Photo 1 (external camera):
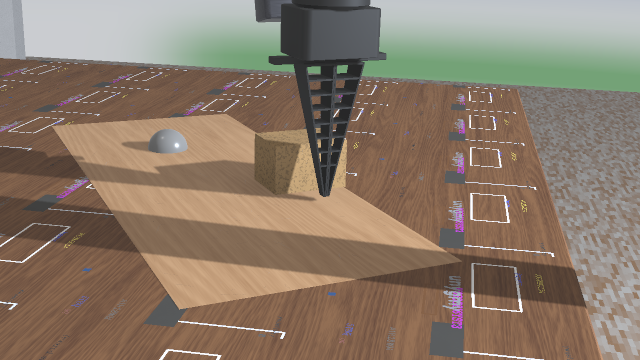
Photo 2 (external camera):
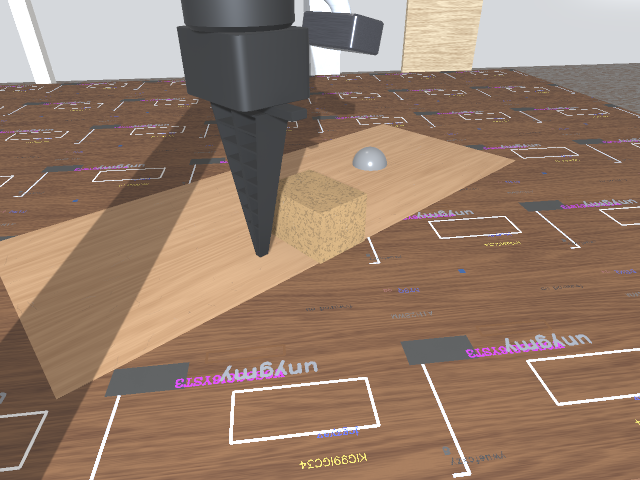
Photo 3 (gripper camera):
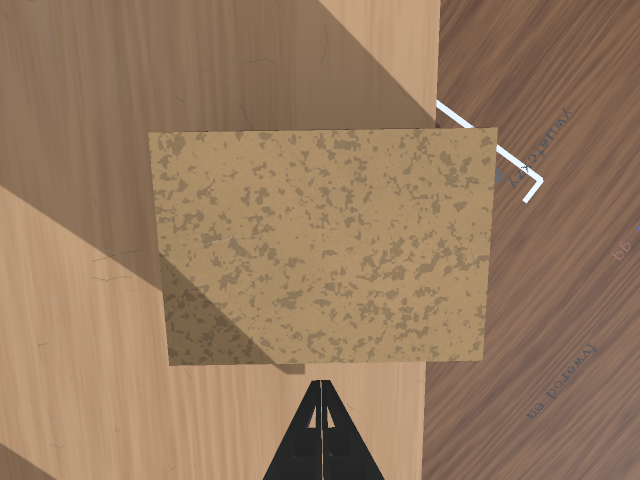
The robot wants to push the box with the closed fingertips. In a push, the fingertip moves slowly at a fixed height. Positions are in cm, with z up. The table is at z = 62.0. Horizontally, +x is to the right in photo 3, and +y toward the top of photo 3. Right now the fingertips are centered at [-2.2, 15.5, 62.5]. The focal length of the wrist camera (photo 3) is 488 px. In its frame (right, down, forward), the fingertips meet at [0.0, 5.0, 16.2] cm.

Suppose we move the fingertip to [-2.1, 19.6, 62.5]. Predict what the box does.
It slides along with almost no turn.
